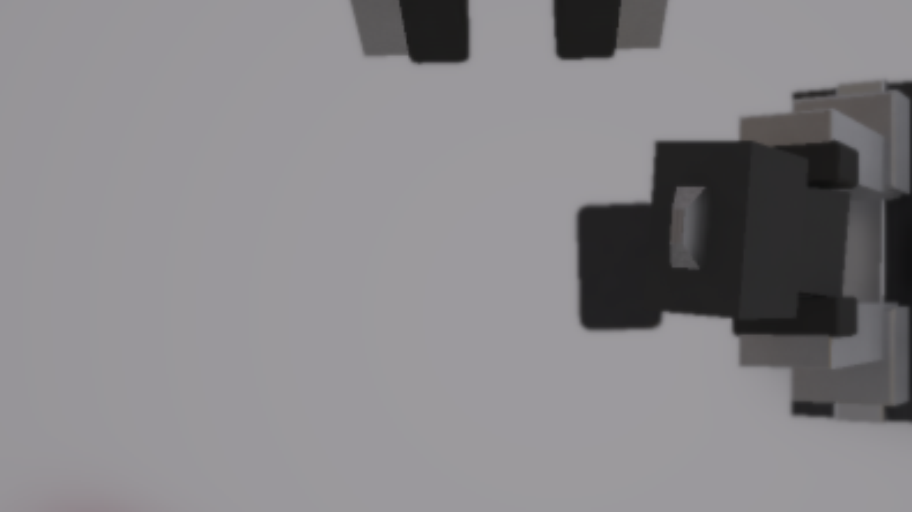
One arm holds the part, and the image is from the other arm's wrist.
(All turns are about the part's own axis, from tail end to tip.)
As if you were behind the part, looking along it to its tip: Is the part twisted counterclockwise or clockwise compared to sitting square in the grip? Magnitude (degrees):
Counterclockwise, 4°
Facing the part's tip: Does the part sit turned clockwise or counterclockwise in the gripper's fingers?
Clockwise
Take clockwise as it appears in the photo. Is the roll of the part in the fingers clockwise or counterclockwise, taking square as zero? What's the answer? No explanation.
Clockwise
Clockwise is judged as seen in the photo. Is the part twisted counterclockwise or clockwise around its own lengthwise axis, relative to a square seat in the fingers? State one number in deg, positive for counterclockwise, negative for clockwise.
-4
